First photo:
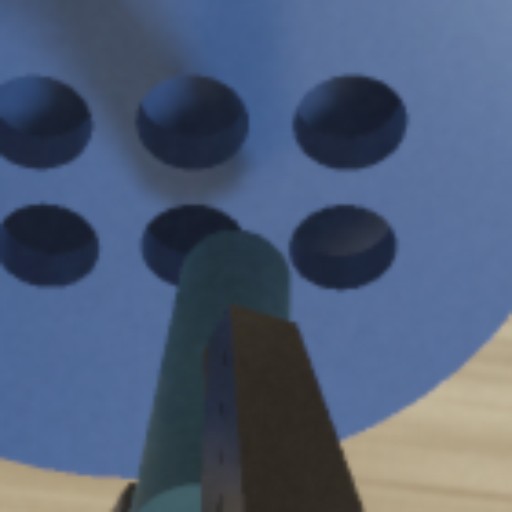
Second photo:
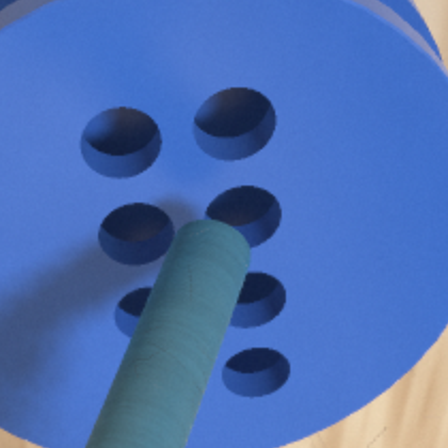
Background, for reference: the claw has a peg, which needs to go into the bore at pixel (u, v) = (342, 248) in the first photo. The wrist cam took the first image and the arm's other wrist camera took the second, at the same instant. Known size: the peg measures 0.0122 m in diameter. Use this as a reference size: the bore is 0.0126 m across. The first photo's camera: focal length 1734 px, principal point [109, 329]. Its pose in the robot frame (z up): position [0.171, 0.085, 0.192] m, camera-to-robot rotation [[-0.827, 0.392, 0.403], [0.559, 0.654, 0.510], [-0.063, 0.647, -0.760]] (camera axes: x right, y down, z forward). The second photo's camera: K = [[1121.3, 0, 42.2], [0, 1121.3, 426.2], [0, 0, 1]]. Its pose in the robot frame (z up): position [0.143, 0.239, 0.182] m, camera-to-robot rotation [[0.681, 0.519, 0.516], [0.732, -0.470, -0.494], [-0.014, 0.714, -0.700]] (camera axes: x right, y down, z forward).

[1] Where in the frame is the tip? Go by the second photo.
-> [211, 251]

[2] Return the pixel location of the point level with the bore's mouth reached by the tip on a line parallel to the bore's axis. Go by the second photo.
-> [203, 199]

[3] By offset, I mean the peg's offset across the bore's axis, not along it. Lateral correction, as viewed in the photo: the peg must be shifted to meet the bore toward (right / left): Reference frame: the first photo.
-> Right

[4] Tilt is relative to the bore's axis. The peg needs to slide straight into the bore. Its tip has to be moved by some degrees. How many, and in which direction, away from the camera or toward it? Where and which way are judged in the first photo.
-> 20 degrees, toward the camera.

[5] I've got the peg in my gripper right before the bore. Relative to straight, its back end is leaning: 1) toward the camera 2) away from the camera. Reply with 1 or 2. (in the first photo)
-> 1

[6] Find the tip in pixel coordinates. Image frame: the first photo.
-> [235, 283]

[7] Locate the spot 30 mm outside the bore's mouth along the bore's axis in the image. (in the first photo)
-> [353, 424]

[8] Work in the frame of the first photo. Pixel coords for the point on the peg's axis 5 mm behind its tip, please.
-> [233, 298]

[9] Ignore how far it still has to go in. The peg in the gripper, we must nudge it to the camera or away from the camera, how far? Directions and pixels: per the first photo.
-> Away from the camera, 6.4 mm.

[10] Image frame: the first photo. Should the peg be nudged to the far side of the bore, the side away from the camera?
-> Yes

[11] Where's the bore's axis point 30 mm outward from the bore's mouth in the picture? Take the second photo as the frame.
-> [258, 243]

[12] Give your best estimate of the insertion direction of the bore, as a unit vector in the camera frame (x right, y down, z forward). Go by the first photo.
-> [0.06, -0.65, 0.76]

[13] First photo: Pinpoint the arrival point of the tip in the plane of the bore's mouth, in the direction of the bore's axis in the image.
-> [236, 207]

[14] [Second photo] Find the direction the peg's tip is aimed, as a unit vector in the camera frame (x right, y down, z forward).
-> [0.34, -0.74, 0.58]

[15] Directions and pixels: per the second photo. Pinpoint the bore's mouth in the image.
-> [234, 124]

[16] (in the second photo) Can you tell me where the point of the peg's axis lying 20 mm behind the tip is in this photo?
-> [176, 342]

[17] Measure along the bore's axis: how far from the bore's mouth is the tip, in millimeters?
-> 13.9 mm
